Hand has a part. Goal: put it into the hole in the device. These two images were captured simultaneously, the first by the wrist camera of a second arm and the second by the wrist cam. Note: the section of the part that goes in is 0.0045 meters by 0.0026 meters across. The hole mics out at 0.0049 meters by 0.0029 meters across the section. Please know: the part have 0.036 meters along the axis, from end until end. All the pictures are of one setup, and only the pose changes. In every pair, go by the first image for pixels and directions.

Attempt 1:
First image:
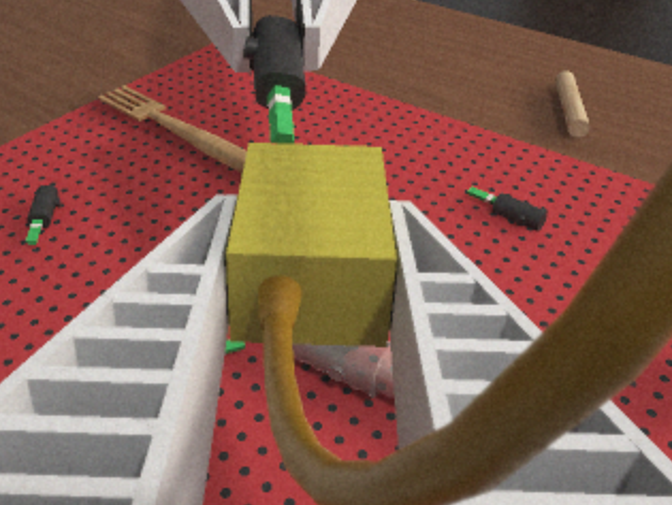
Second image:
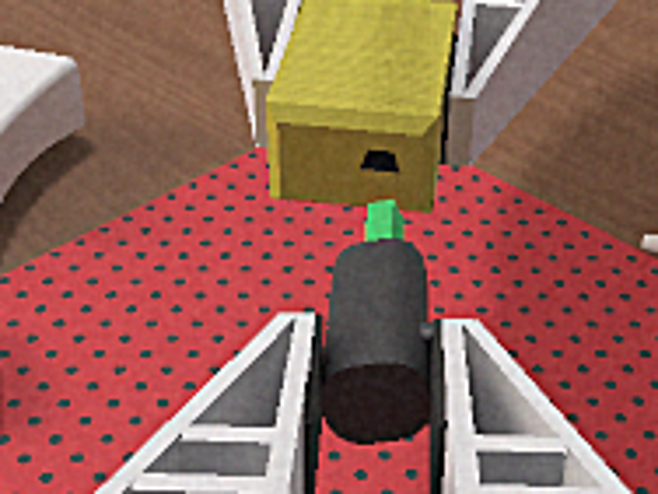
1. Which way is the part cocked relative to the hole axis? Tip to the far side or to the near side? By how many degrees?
10° to the far side
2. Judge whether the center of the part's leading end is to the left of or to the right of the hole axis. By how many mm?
1.7 mm left
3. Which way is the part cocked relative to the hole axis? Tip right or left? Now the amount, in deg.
7° right
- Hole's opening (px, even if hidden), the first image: (290, 170)

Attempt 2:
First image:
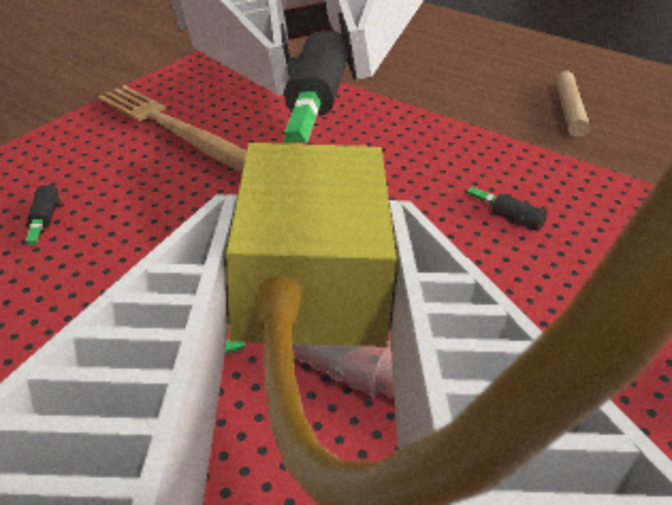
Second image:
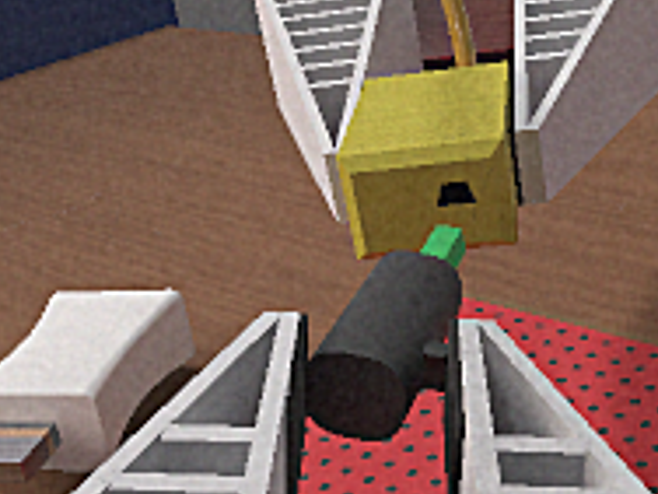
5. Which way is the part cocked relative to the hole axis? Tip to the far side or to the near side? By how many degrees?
6° to the far side
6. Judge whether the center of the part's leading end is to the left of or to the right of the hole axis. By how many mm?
0.0 mm
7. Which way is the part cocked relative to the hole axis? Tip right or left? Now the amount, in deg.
9° left
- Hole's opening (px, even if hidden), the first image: (290, 170)

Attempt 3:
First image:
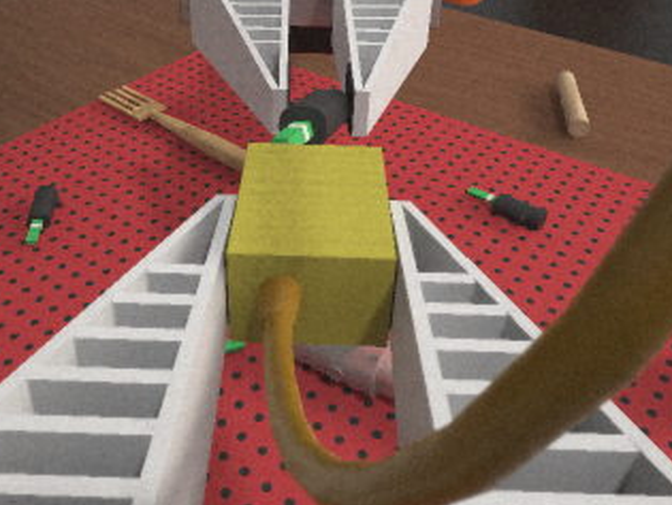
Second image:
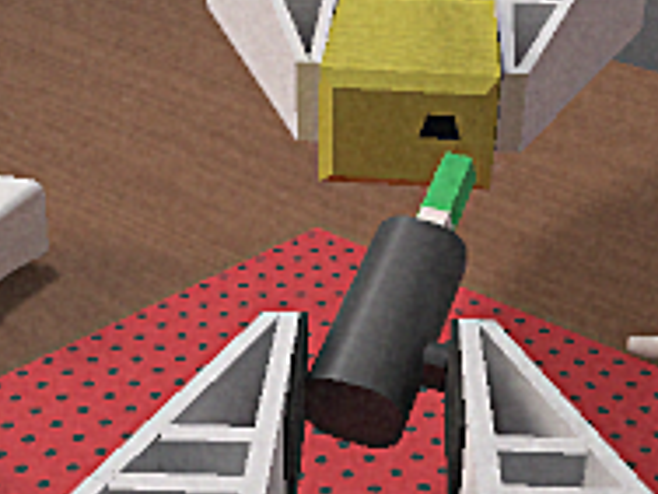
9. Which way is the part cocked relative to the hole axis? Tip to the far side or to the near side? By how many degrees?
13° to the near side
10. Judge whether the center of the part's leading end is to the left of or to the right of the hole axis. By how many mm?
2.2 mm left
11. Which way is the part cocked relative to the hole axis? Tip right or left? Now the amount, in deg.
15° left
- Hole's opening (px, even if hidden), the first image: (290, 170)
